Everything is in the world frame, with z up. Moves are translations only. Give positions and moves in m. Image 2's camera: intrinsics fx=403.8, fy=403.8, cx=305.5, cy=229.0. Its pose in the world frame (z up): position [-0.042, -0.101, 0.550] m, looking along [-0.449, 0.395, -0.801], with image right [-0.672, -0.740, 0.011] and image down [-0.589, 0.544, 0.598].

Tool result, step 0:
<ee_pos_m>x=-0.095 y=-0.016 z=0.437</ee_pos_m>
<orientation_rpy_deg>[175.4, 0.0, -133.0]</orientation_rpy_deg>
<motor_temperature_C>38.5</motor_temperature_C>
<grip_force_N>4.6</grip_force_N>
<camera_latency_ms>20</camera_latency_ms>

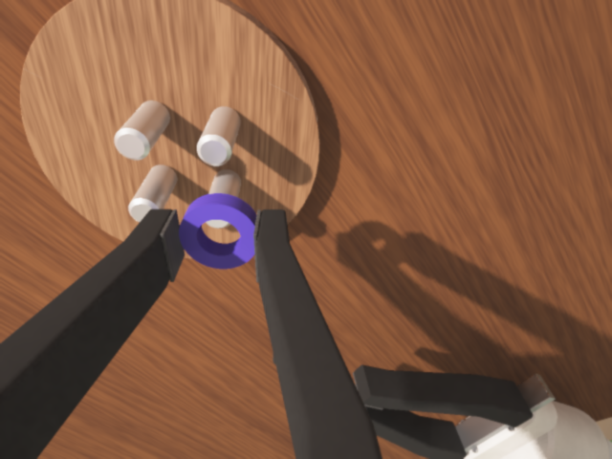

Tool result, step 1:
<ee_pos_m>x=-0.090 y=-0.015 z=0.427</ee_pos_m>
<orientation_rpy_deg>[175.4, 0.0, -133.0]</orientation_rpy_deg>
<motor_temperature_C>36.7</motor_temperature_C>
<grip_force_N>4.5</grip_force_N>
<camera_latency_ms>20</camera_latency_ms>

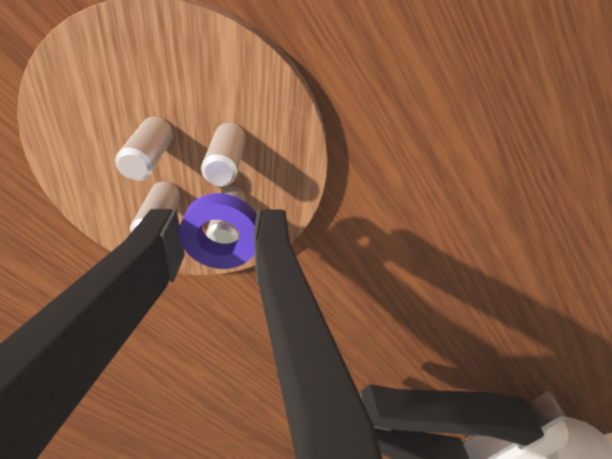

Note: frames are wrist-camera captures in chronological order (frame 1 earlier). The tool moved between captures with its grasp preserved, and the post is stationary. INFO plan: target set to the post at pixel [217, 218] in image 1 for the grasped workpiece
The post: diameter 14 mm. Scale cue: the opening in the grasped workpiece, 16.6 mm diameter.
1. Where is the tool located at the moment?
x=-0.090 y=-0.015 z=0.427
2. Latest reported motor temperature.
36.7 C
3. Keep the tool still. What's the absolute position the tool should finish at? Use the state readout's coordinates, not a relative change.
x=-0.090 y=-0.015 z=0.427
